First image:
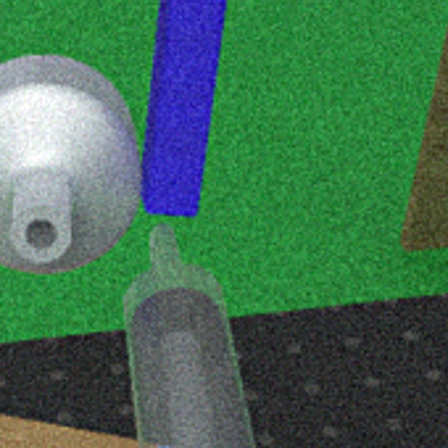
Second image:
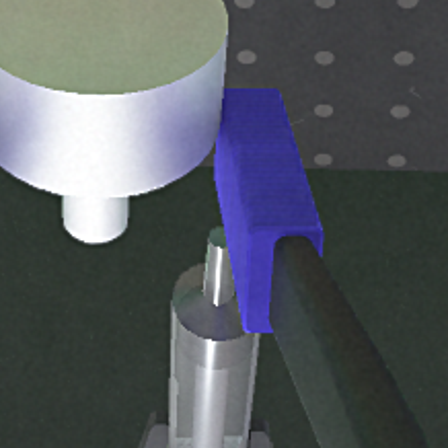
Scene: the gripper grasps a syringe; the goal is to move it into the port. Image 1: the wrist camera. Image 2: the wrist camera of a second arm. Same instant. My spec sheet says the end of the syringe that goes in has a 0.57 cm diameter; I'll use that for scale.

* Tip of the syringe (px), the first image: [161, 234]
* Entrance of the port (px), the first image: [41, 234]
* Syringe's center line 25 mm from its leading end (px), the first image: [175, 319]
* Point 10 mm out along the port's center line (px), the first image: [40, 257]
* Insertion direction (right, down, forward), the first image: [-0.01, -0.59, 0.80]
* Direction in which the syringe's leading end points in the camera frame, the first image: [-0.03, -0.73, 0.68]
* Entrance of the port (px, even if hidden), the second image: [95, 219]
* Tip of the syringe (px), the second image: [221, 237]
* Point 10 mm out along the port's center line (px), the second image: [94, 258]
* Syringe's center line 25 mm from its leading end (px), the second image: [216, 313]
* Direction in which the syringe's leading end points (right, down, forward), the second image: [-0.04, -0.75, -0.67]
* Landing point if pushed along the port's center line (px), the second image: [222, 229]
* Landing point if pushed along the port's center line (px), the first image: [160, 229]

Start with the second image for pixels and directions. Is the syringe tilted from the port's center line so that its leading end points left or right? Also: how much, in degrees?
1.3 deg left

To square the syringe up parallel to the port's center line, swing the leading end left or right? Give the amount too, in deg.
1.3 deg right

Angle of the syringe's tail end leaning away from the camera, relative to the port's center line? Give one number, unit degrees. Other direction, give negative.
10.4
